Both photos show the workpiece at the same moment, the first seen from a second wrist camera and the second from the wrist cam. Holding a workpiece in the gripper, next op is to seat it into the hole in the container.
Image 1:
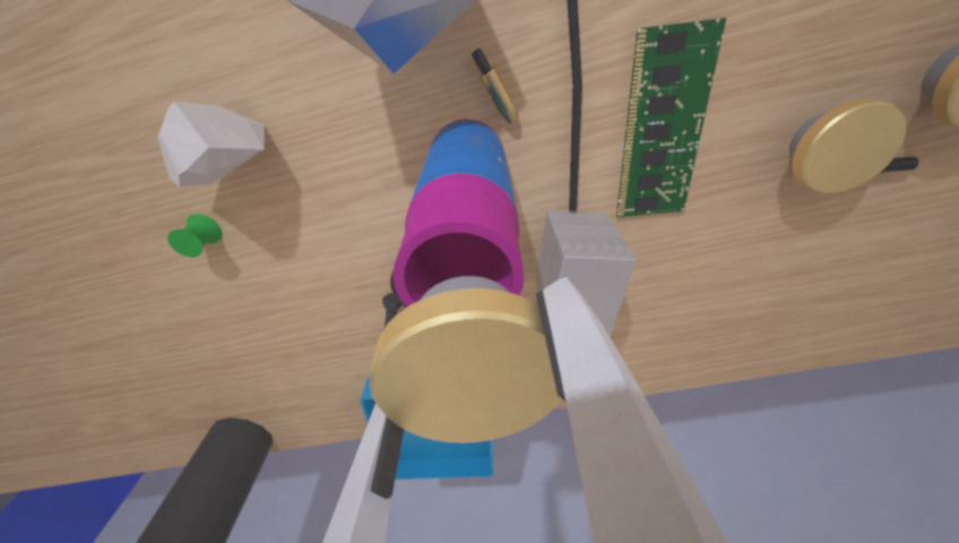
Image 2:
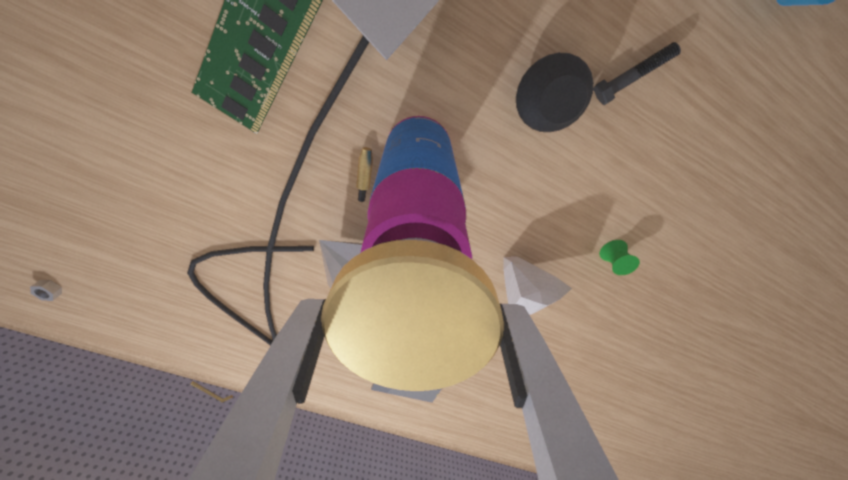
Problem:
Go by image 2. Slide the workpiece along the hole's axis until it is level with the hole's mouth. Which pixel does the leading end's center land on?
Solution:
(416,252)
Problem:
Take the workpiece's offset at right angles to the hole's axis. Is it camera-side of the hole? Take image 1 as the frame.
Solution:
No.
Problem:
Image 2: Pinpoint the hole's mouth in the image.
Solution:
(416,262)
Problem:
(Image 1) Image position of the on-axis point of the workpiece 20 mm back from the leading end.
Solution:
(471,375)
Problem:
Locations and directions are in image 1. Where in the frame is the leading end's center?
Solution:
(466,316)
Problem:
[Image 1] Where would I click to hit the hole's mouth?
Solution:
(458,280)
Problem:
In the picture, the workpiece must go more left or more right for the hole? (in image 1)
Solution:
More left
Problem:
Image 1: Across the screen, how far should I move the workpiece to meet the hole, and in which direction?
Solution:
2.9 mm to the left
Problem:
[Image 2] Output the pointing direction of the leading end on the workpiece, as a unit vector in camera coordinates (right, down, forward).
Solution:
[0.04, -0.48, 0.87]
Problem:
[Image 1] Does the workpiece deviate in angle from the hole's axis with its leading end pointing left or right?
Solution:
left
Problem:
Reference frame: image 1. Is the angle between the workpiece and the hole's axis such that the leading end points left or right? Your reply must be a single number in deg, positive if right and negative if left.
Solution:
-4
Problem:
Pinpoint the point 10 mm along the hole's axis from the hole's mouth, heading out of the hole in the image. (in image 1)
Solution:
(457,301)
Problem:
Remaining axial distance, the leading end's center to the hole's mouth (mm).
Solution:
12.7 mm
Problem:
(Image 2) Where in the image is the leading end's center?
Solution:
(416,277)
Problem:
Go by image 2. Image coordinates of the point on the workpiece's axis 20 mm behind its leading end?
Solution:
(412,323)
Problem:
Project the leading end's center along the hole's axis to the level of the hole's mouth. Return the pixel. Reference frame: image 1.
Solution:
(467,289)
